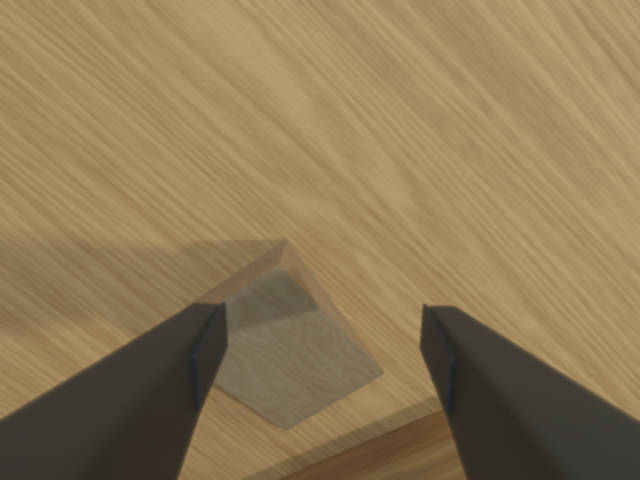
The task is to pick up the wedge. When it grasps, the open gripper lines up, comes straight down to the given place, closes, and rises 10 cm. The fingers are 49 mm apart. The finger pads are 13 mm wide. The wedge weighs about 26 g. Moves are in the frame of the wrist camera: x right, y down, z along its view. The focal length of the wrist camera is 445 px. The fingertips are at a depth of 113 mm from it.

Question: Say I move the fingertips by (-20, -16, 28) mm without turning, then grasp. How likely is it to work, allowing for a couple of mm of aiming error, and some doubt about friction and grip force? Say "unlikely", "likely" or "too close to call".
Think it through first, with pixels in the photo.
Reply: Open fingertips: (183, 257) and (338, 259)
Their height above the table: 15 mm
Way in: clear.
The fingers overlap it by 11 mm from their tips.
They meet a corner or a slope.
That's too steep for friction to hold.
Answer: unlikely

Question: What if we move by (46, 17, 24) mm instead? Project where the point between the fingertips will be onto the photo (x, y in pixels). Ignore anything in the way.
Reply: (471, 365)

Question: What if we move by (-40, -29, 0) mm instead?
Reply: (167, 211)

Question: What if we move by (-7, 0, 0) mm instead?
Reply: (295, 325)
